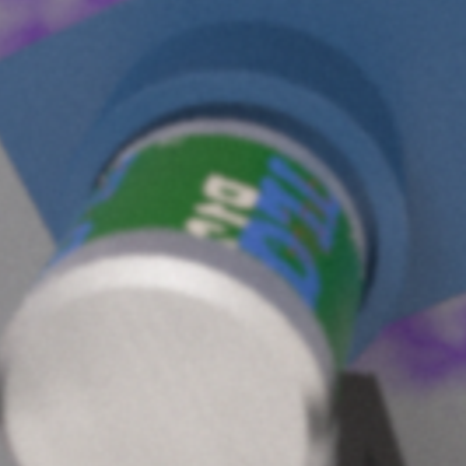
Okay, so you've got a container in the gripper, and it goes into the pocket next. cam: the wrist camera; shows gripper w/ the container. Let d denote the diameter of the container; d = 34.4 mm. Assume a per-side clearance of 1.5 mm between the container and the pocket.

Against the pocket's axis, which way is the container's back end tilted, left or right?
left
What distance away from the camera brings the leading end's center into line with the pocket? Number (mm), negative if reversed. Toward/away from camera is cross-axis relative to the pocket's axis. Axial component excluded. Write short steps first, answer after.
Leading end at [225, 246], pocket at [229, 244]
Gap along the axis ≈ 5.0 mm
Pushed straight in, it lands at [229, 232]
Its miss has a component of 12.1 px toward the camera
Scale that way ≈ 7.43 px/mm
Offset = 12.1 / 7.43 = 1.6 mm
Final answer: 1.6
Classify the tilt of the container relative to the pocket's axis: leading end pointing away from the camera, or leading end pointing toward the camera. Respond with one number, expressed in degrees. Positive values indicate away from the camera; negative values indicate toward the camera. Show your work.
If it were straight, the container would be seen about 22° from end-on
It's seen about 27° from end-on
Its back end leans 27 - 22 = 5° away from the camera, so its leading end points toward the camera
Final answer: -5
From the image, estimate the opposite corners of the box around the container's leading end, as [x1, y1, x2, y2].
[106, 130, 349, 356]
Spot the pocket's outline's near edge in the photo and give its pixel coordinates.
[263, 105]
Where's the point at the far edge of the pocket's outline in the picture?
[197, 374]
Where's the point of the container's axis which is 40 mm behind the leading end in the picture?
[157, 413]
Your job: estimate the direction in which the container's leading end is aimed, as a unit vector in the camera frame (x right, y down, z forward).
[0.19, -0.37, 0.91]
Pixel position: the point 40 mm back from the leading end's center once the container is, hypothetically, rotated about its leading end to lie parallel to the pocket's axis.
[190, 392]
